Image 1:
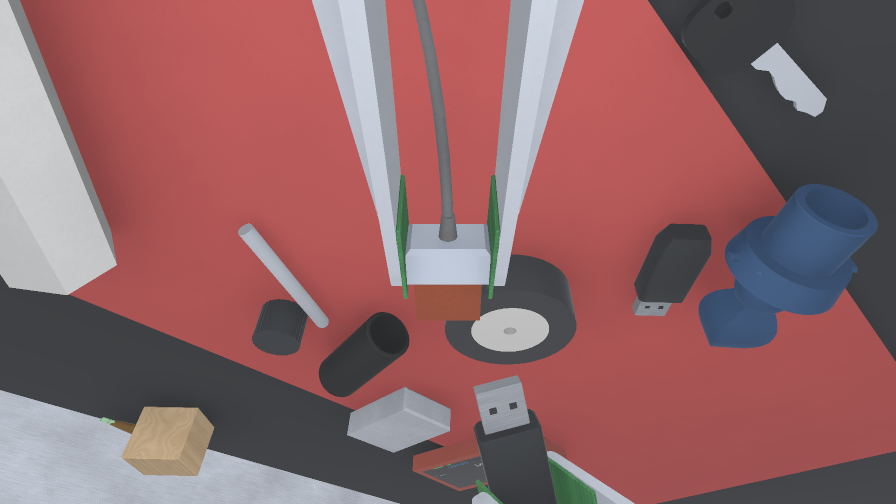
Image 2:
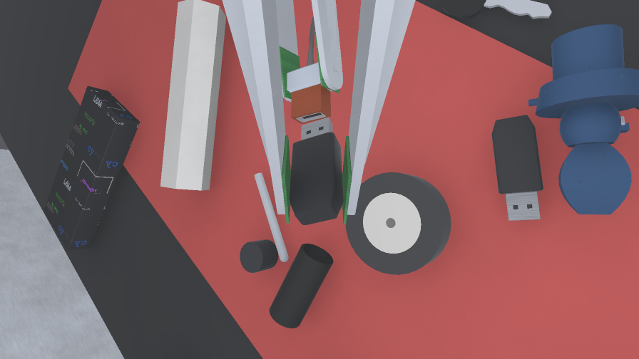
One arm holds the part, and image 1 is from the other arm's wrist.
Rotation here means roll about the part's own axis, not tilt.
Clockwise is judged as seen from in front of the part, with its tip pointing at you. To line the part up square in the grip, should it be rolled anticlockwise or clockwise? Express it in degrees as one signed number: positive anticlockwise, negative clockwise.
23
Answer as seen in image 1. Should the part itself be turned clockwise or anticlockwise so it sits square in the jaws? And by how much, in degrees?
Anticlockwise, 23°
